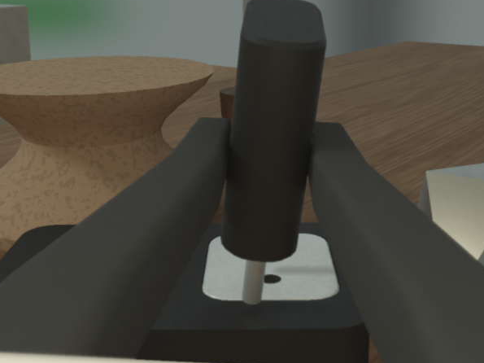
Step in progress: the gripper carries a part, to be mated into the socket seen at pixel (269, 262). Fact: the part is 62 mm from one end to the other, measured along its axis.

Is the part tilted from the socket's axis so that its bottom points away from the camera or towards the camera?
Away
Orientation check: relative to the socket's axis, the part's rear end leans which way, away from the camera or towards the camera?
Towards
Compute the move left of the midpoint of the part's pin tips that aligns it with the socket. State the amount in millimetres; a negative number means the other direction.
-4.0
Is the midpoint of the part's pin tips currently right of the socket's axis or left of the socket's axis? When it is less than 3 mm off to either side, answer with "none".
Left
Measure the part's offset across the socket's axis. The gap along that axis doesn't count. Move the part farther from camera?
Yes
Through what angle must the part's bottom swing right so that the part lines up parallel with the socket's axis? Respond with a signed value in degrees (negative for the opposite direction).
6.4
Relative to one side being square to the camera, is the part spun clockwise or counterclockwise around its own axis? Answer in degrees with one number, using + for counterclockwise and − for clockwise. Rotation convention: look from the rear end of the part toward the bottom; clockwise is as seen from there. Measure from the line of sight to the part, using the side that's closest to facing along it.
1.6
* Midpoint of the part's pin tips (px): [253, 275]
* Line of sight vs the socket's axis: 66.2 degrees
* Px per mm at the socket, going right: 3.9
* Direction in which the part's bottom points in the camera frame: [-0.10, 0.92, 0.38]
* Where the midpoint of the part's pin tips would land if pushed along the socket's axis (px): [253, 287]
